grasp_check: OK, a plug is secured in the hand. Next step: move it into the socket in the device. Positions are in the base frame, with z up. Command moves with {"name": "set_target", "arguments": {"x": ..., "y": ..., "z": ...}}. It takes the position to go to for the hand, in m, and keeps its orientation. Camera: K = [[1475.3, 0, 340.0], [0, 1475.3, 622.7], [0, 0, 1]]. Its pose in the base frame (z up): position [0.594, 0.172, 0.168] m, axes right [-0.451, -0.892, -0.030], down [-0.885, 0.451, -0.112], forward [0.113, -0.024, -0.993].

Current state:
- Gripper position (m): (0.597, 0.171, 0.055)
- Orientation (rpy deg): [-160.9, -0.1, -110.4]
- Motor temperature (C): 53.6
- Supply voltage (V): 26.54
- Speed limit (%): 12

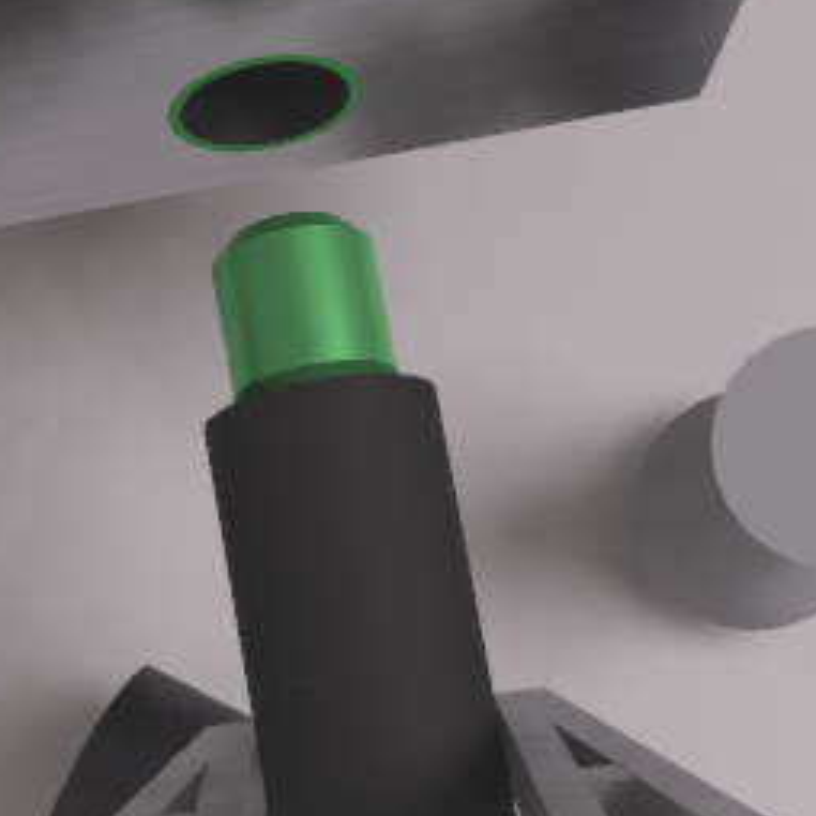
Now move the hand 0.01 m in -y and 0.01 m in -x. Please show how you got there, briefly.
Now at (0.597, 0.171, 0.055)
Move by (-0.010, -0.010, 0.000)
x: 0.597 - 0.010 = 0.587
y: 0.171 - 0.010 = 0.161
z: 0.055 + 0.000 = 0.055
Final answer: {"name": "set_target", "arguments": {"x": 0.587, "y": 0.161, "z": 0.055}}

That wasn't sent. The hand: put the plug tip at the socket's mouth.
{"name": "set_target", "arguments": {"x": 0.607, "y": 0.168, "z": 0.055}}
